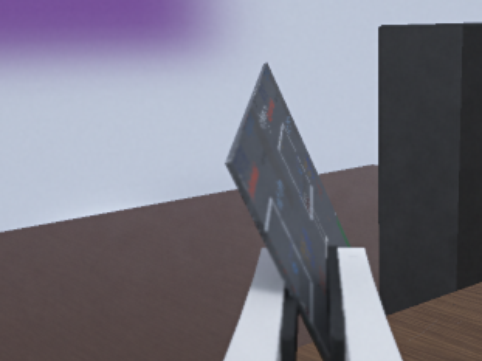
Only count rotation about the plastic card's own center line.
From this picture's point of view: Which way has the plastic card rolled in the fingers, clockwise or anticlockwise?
anticlockwise
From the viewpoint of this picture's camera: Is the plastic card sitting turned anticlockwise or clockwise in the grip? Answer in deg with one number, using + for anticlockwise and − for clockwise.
23.9
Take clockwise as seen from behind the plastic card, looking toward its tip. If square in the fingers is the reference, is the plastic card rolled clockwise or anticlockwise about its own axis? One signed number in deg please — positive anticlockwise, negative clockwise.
23.9
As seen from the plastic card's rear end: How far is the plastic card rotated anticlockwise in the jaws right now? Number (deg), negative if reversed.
23.9
